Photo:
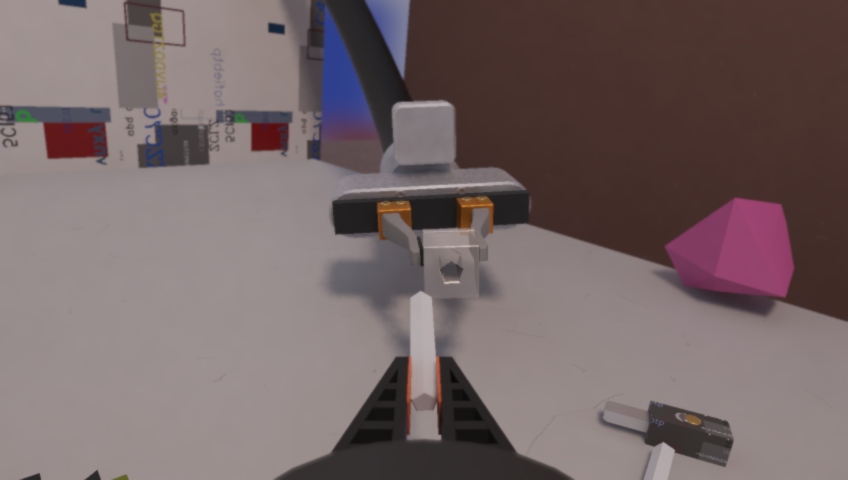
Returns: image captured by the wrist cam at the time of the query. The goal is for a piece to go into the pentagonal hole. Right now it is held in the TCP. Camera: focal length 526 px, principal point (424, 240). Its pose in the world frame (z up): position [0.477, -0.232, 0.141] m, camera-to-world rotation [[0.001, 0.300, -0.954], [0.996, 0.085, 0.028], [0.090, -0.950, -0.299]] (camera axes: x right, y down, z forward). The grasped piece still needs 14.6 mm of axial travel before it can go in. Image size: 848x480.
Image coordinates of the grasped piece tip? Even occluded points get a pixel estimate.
(421, 299)

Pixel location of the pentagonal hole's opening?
(451, 272)

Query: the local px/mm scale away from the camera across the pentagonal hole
2.3

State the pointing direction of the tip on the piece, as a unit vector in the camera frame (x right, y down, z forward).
[-0.02, -0.44, 0.90]

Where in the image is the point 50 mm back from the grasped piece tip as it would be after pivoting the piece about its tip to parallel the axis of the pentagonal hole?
(420, 375)

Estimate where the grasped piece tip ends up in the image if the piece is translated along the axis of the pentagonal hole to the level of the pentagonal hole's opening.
(421, 284)

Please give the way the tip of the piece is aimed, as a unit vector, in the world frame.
[-0.99, -0.04, 0.15]

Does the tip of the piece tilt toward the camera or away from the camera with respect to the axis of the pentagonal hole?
Toward

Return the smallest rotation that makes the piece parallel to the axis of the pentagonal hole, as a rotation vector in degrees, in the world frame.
[0, -7, -2]

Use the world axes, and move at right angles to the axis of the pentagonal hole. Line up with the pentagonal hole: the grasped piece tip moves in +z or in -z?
+z

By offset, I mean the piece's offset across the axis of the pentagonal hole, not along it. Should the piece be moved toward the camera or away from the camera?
toward the camera

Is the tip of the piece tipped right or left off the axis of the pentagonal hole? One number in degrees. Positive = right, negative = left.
-1
